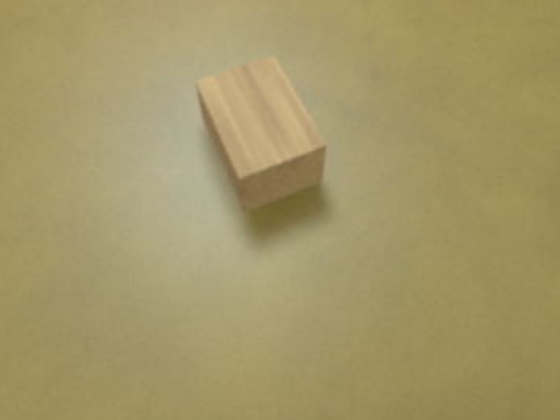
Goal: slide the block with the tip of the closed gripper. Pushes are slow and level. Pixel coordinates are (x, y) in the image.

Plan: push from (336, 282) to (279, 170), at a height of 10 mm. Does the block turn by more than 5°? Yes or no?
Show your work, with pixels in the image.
In the image, it goes mostly up.
The center of mass is at (259, 131).
The push's line passes through the center of mass.
Pushing up, through the center of mass, slides it with almost no turn.
Answer: No
